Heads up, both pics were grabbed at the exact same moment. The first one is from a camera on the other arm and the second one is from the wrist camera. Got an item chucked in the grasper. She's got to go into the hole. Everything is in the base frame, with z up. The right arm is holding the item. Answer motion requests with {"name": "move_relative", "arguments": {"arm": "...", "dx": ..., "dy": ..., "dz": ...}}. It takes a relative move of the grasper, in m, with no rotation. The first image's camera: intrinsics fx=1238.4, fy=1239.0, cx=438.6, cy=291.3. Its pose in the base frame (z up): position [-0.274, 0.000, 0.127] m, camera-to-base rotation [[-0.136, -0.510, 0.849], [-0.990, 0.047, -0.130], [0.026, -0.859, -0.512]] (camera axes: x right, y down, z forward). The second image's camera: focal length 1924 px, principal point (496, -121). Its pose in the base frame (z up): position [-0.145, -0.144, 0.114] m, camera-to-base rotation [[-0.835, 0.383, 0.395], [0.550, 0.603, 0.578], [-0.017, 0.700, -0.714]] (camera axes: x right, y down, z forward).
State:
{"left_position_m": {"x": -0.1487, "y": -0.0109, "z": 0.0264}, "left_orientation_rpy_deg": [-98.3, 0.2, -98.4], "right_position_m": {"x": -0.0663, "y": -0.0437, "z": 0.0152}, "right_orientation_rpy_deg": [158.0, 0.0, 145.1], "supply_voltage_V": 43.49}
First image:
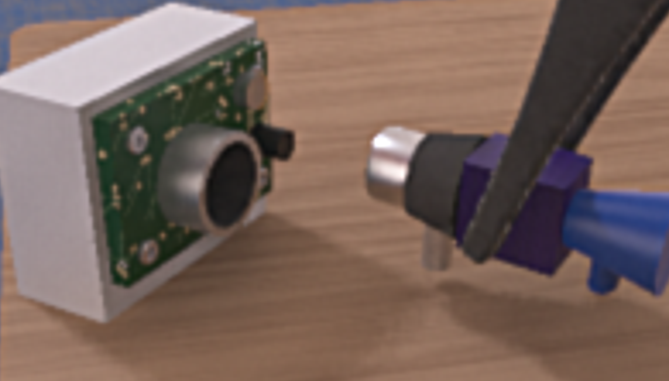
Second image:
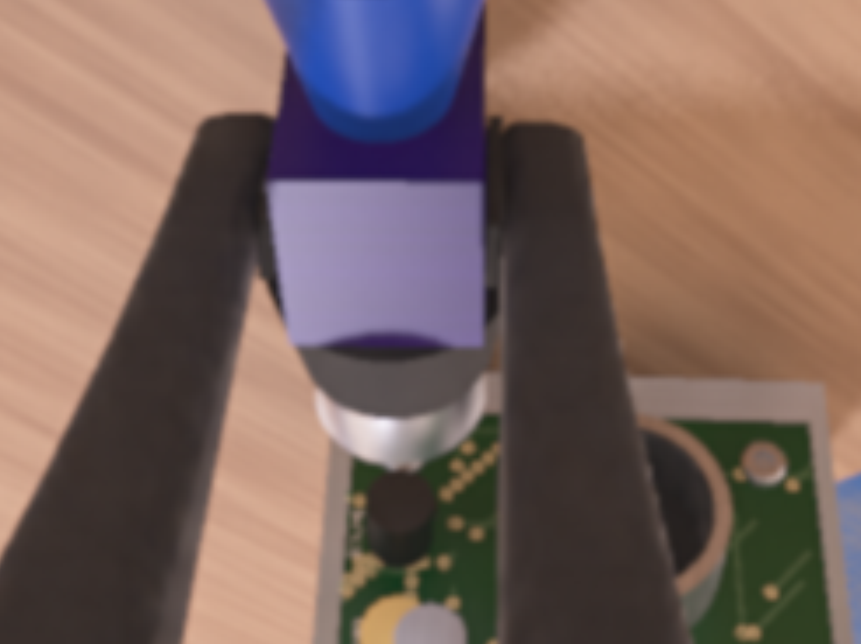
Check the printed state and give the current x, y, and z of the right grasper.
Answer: {"x": -0.0663, "y": -0.0437, "z": 0.0152}
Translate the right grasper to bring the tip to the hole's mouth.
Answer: {"name": "move_relative", "arguments": {"arm": "right", "dx": -0.0061, "dy": 0.0295, "dz": -0.0008}}
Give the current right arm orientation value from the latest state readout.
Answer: [158.0, 0.0, 145.1]
